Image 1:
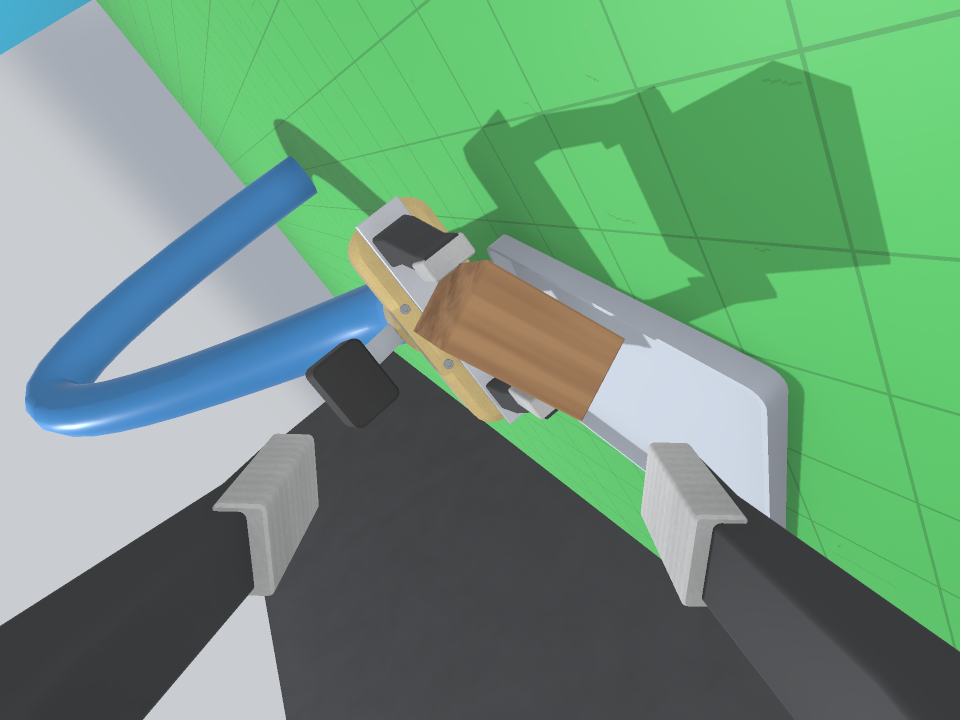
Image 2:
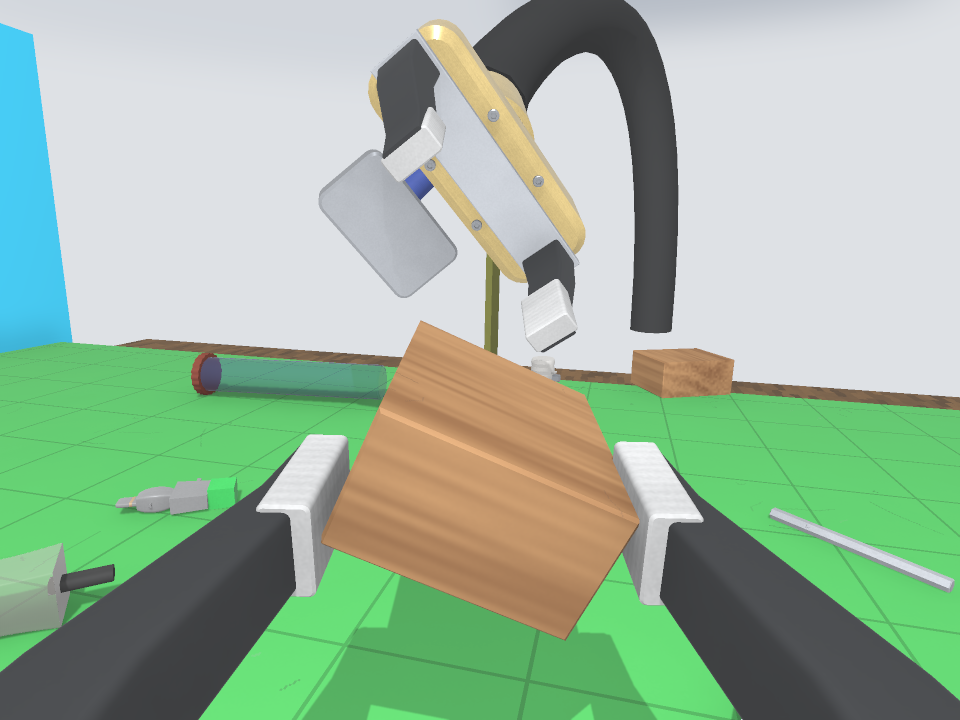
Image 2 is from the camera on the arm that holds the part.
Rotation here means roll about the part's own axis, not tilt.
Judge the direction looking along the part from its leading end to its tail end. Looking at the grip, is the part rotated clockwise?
no
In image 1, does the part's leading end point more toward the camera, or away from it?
toward
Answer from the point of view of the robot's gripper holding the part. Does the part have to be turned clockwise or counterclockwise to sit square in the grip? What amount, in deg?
counterclockwise, 24.1°
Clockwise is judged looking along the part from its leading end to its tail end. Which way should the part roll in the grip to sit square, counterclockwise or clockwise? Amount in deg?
clockwise, 24.1°
